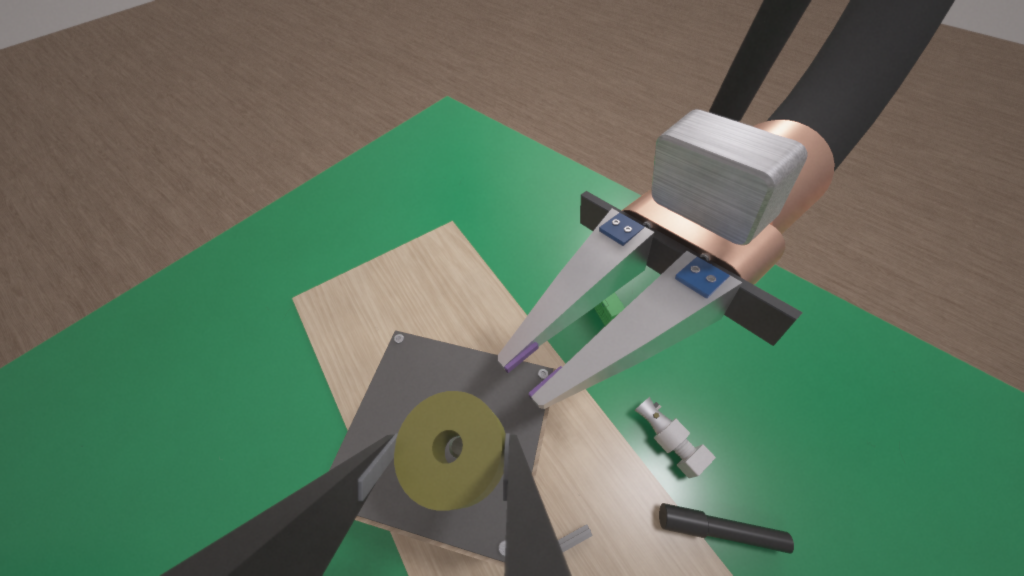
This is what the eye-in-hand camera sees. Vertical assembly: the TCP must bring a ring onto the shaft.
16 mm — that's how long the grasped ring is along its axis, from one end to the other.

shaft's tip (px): (459, 445)
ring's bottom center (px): (458, 451)
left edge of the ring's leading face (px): (410, 451)
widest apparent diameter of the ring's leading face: 110 px
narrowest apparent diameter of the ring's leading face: 96 px
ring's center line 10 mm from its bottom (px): (452, 448)
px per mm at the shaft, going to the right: 2.5
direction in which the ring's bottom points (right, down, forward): [0.12, 0.48, 0.87]

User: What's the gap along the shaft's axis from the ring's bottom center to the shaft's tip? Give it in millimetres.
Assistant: Can't tell exactly when looking along the axis: roughly 0 to 13 mm. A side view would settle it.
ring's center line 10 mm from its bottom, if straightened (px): (455, 446)
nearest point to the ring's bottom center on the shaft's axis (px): (459, 444)
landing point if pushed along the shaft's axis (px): (459, 452)

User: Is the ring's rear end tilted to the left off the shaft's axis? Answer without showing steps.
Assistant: yes

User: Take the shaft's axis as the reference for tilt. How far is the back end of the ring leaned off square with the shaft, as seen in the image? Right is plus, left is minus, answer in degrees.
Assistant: -7°

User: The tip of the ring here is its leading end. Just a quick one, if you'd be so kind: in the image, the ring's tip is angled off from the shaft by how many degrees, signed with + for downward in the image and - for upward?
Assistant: -3°

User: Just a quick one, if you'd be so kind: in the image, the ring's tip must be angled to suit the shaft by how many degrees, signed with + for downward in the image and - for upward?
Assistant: +3°

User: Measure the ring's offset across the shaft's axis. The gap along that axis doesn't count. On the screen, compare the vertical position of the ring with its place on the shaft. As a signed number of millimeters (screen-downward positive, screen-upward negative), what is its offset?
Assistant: +2.4 mm

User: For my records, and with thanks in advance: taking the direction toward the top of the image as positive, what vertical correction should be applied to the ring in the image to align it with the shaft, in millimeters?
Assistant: +2.4 mm
